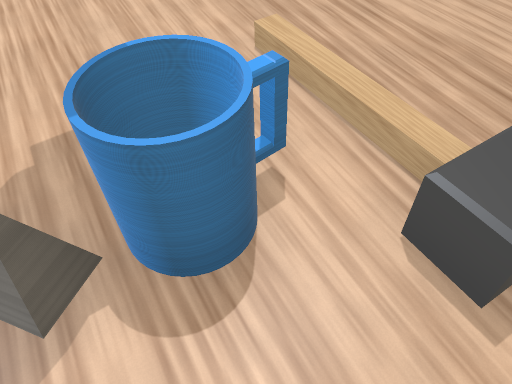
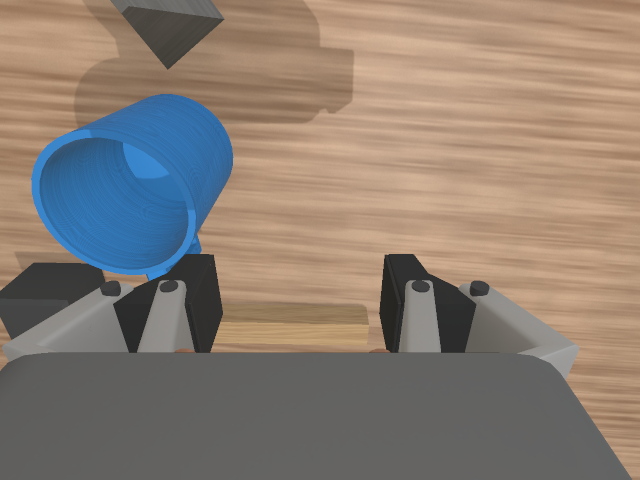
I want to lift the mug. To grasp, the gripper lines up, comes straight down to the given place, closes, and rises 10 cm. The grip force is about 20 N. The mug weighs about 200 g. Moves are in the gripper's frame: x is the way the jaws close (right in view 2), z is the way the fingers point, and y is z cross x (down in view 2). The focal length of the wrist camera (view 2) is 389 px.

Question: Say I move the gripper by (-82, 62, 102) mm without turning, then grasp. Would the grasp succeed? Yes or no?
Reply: Yes

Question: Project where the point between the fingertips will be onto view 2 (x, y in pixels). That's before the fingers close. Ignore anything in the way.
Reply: (180, 269)
